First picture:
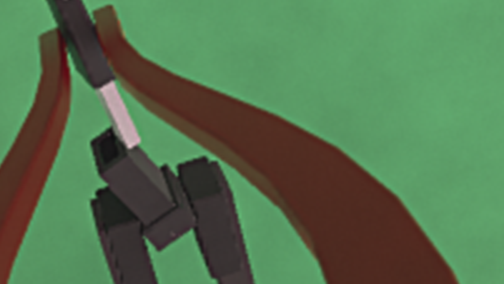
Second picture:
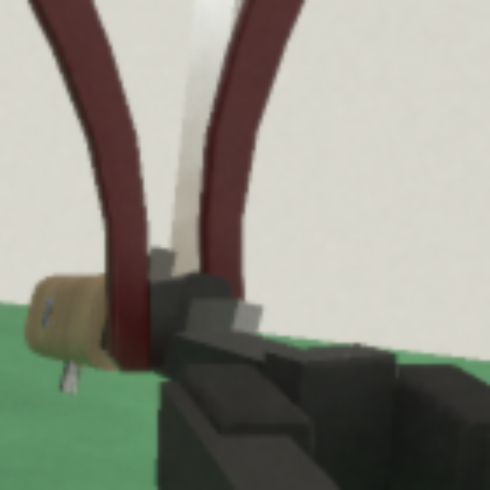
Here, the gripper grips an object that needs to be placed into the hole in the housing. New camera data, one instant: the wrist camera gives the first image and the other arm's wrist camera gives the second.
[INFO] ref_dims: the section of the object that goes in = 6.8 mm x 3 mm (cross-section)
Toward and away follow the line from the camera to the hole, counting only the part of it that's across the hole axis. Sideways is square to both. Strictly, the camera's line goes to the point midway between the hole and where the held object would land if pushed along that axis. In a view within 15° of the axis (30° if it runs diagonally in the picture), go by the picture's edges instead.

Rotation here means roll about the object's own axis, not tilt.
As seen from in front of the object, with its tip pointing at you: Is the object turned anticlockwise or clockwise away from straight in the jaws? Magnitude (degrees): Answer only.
15° clockwise
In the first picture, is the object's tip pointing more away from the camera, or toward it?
Away
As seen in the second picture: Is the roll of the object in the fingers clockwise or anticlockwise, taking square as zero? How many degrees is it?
15° clockwise
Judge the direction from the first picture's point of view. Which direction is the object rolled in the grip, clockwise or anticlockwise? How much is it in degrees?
15° anticlockwise
